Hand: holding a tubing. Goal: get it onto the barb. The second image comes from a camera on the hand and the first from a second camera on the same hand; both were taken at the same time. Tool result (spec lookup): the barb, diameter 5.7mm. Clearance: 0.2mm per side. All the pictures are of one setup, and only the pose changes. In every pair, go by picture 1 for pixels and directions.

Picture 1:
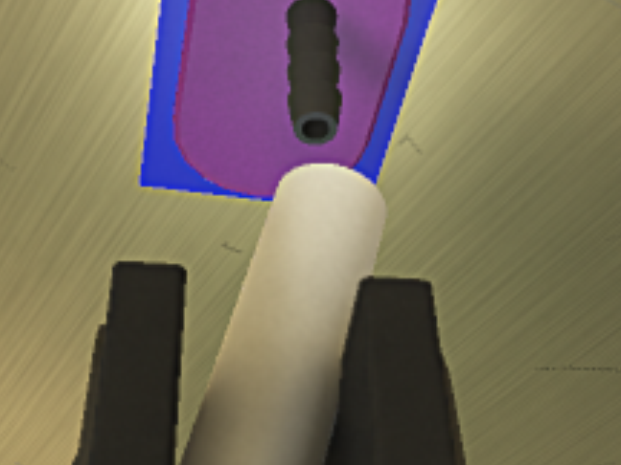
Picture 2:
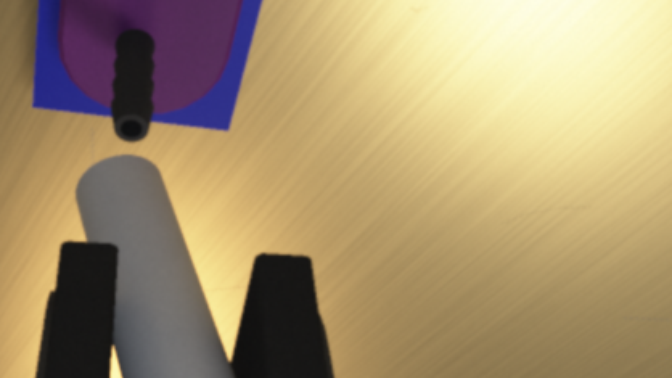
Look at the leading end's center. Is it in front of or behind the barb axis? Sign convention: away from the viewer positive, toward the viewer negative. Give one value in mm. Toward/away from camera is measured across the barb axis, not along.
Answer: -0.2
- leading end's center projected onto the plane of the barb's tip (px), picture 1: (327, 126)
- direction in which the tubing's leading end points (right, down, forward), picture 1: [0.27, -0.71, 0.65]

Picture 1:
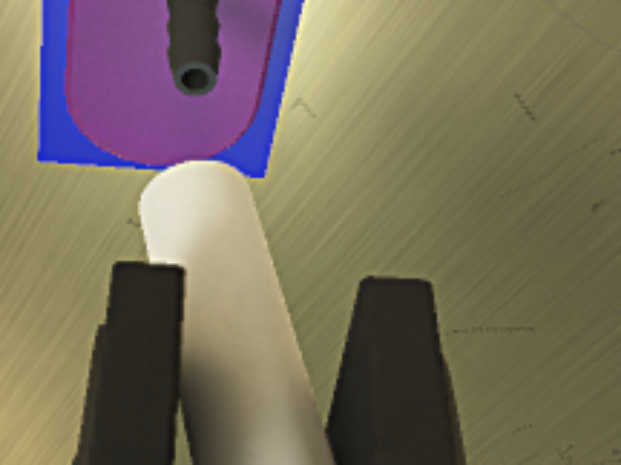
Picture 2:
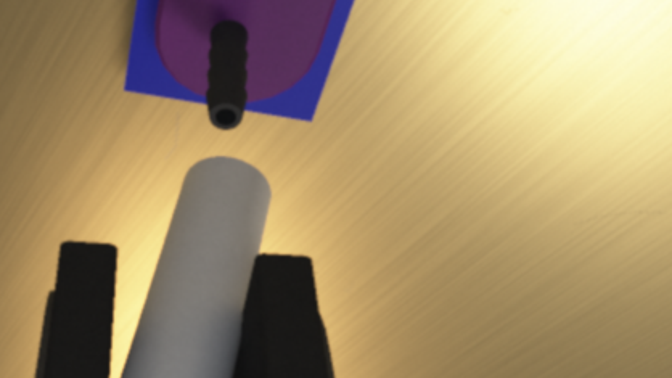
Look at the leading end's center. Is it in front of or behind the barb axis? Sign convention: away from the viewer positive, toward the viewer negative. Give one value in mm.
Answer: 1.9
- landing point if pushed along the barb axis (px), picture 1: (191, 94)
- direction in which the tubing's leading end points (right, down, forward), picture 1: [-0.20, -0.71, 0.67]

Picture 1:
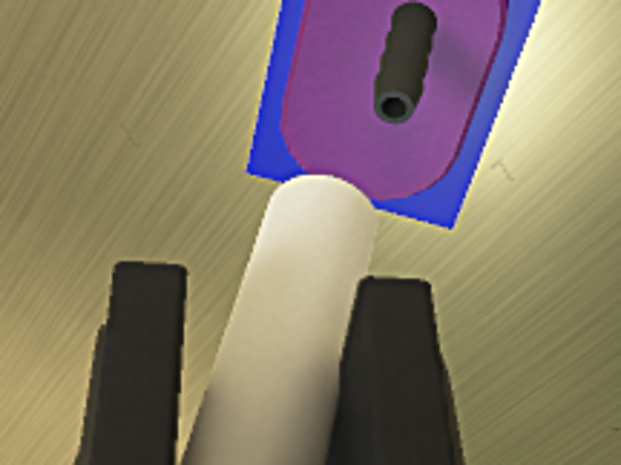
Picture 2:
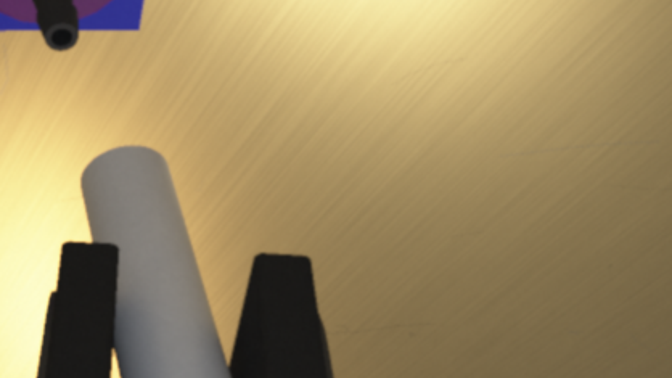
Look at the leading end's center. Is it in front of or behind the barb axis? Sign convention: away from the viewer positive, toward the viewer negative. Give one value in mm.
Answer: -2.1
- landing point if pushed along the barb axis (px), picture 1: (360, 83)
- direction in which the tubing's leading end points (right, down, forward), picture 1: [0.24, -0.65, 0.72]

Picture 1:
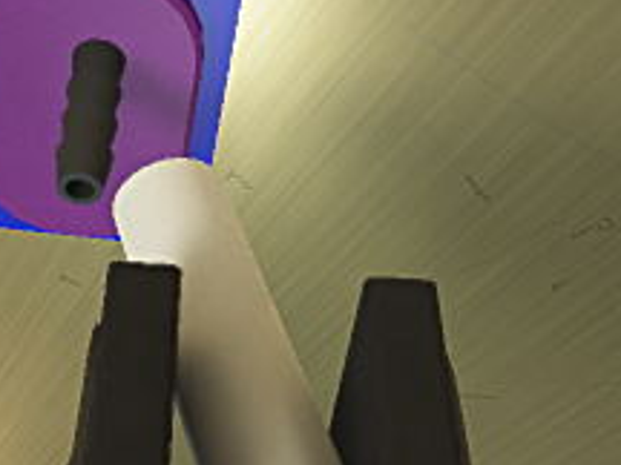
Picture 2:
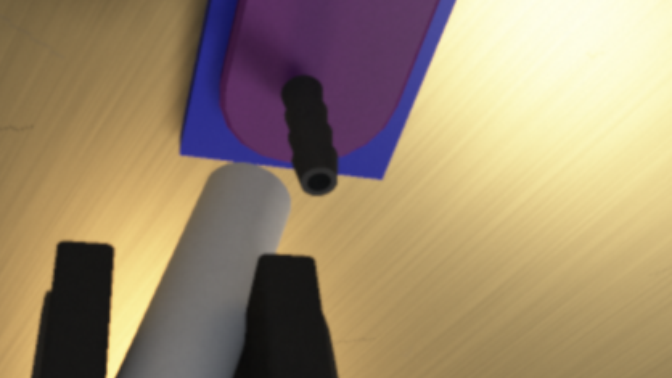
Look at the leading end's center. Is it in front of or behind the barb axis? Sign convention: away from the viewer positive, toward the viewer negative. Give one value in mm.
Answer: -2.1
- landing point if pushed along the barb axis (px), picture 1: (168, 184)
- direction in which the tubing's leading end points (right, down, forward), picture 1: [-0.29, -0.72, 0.63]

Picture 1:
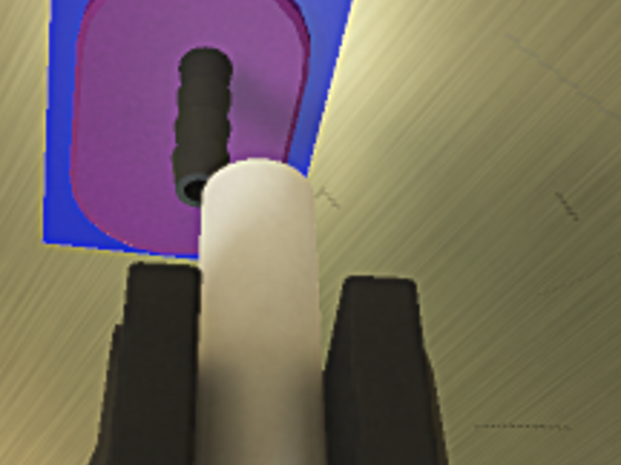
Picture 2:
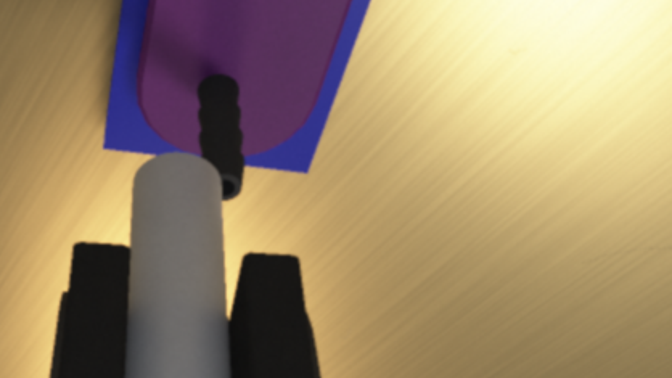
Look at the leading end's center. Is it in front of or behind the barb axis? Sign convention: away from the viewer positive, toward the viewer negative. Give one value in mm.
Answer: 0.6
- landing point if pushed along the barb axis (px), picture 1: (258, 196)
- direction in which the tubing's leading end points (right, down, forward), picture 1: [0.02, -0.73, 0.69]
